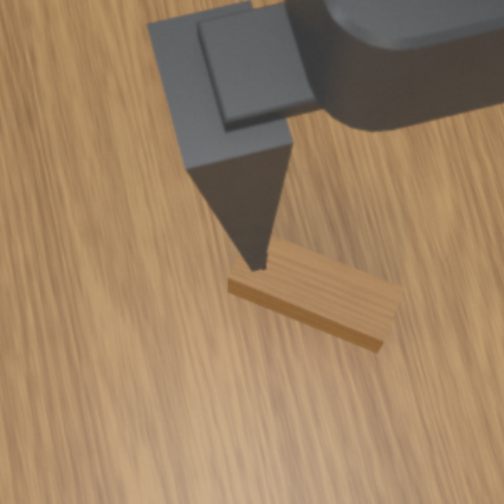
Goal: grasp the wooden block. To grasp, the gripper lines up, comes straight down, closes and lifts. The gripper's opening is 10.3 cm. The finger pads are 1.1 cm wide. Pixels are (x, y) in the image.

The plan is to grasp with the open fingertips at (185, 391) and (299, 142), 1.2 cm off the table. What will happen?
It's held firmly, and lifts cleanly.
